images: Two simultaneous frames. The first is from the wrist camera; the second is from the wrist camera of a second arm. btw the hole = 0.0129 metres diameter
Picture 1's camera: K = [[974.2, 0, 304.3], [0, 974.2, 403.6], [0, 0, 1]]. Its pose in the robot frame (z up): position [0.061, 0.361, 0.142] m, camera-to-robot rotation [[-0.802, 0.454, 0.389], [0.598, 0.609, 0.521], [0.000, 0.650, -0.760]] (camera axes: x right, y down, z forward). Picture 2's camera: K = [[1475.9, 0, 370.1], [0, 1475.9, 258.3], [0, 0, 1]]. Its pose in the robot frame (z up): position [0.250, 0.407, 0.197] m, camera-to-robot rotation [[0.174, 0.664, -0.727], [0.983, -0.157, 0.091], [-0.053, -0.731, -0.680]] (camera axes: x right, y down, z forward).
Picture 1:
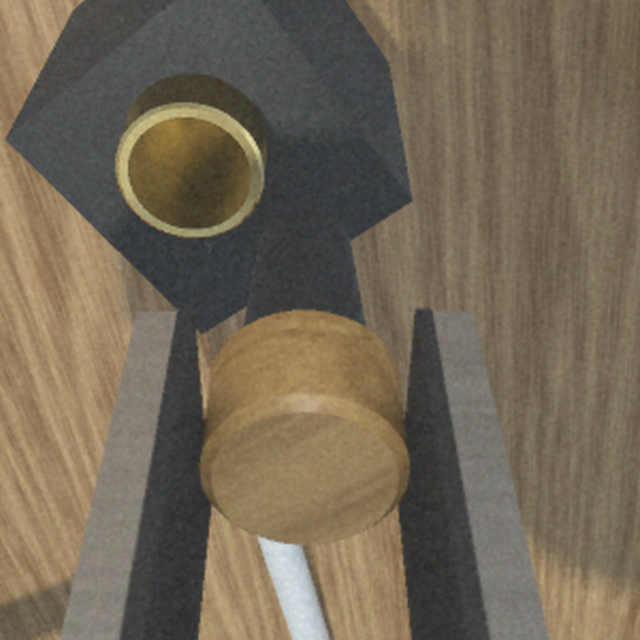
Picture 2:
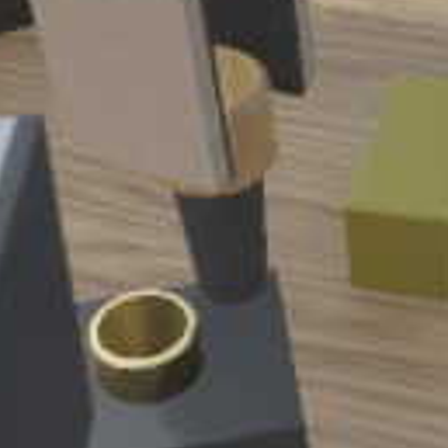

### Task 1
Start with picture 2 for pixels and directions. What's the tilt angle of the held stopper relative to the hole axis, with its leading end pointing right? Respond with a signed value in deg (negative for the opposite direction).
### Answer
0

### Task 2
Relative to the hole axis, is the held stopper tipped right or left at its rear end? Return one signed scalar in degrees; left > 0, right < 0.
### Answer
0

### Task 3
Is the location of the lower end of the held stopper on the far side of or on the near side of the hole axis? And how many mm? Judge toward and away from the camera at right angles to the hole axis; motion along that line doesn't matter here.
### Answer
Far side, 4.1 mm
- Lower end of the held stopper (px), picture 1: (304, 252)
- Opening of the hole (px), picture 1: (189, 175)
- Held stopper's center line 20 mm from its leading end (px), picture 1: (304, 366)
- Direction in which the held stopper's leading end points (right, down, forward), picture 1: [0.00, -0.65, 0.76]
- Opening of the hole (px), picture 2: (142, 326)
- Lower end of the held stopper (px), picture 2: (233, 279)
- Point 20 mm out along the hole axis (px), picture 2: (118, 220)
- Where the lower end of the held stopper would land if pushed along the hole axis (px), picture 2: (235, 288)
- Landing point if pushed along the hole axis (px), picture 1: (304, 243)

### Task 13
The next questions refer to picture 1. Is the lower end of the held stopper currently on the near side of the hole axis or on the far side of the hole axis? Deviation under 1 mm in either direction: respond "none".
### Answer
Far side

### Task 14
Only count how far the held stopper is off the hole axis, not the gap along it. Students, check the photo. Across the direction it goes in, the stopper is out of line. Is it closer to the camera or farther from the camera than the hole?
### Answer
Farther
